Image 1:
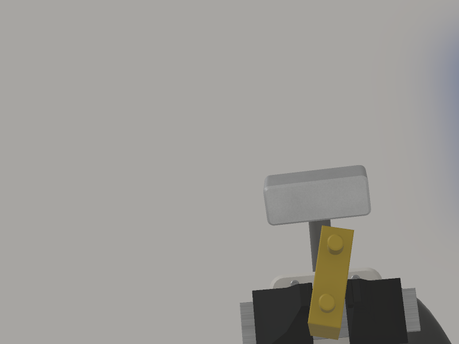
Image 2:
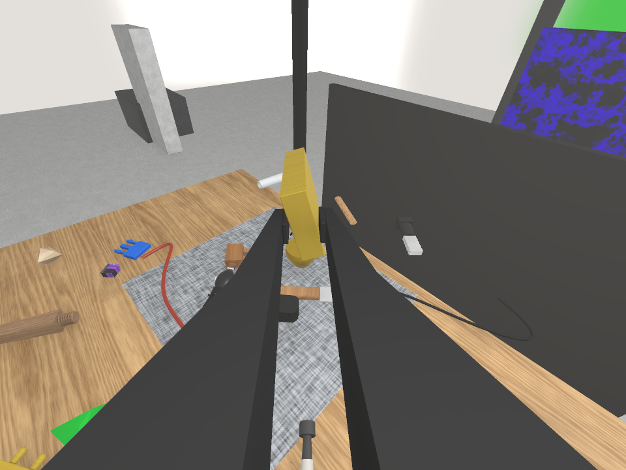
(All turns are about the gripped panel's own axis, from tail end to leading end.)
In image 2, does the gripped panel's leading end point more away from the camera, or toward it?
away
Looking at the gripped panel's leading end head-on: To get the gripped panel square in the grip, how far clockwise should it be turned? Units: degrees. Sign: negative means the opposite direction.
-13.8
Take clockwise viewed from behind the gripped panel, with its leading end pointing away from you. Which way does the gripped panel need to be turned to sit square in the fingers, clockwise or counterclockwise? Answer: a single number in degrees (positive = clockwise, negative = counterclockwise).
13.8
